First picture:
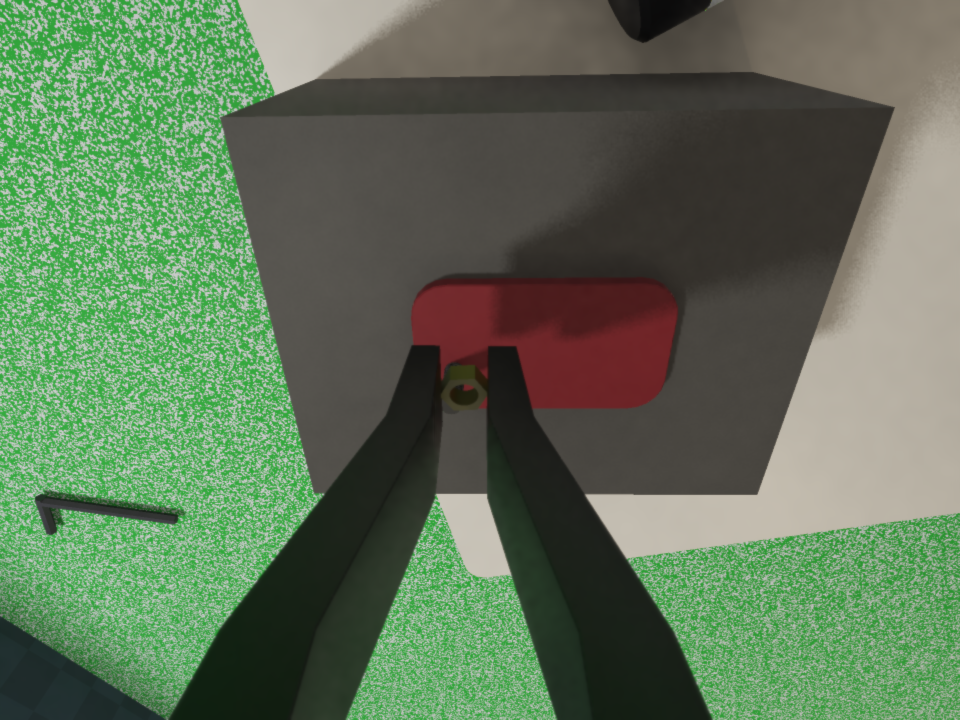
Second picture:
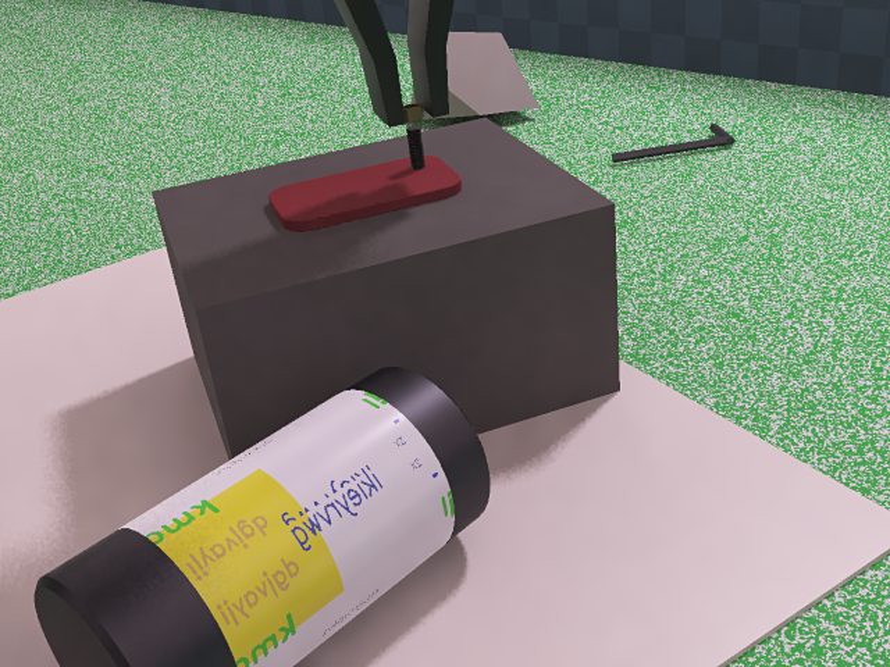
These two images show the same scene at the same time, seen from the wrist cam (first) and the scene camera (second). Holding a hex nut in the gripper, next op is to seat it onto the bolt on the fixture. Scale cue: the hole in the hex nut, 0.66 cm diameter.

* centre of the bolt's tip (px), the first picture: [450, 405]
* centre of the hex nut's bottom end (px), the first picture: [464, 380]
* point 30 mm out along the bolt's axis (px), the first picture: [441, 491]
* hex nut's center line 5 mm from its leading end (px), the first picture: [464, 394]
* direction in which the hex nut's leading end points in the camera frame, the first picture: [0.00, -0.64, 0.77]
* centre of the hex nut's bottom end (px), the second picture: [411, 119]
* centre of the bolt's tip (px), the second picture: [413, 127]
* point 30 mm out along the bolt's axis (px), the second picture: [403, 50]
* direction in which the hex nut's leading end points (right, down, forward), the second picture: [0.17, 0.91, 0.38]
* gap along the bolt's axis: 7.4 mm
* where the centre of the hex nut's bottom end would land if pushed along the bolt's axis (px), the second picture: [414, 138]
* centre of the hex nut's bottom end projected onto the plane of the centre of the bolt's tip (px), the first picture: [465, 363]

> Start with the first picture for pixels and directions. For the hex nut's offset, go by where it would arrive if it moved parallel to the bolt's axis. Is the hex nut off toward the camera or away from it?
toward

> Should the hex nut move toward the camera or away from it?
away

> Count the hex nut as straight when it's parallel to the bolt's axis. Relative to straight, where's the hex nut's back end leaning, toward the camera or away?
It's leaning away from the camera.

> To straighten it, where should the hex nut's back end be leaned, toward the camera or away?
It should be leaned toward the camera.
